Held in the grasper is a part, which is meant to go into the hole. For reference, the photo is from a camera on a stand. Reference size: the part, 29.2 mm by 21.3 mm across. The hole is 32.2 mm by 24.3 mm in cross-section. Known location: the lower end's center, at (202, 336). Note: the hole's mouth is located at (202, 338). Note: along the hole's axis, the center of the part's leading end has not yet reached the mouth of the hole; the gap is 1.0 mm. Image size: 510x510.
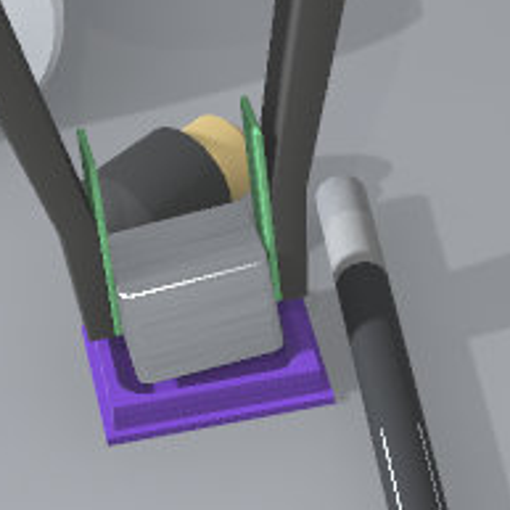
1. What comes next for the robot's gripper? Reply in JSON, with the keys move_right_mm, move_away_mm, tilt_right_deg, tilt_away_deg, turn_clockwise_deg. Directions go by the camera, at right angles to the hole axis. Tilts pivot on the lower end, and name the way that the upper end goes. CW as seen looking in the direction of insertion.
{"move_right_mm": -0.1, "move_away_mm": 0.7, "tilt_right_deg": 3, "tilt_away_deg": 0, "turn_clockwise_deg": 3}

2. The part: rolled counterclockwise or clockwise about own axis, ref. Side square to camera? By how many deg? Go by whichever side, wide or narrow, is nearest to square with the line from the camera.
counterclockwise, 4.4°

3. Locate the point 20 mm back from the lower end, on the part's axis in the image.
(184, 255)

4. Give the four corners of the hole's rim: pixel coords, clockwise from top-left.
(112, 316), (271, 287), (294, 360), (130, 390)

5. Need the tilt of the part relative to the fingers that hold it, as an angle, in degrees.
3.4°

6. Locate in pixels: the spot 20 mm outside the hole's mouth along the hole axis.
(191, 256)

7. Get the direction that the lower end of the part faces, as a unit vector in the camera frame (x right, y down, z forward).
[0.13, 0.74, 0.66]

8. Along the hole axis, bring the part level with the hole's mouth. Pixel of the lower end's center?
(203, 340)
